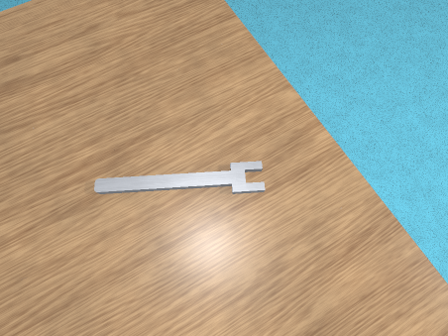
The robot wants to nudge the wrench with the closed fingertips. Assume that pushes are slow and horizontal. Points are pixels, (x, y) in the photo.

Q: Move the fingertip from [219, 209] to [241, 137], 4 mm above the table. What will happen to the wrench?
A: It slides, and turns counterclockwise by about 35° (seen from above).
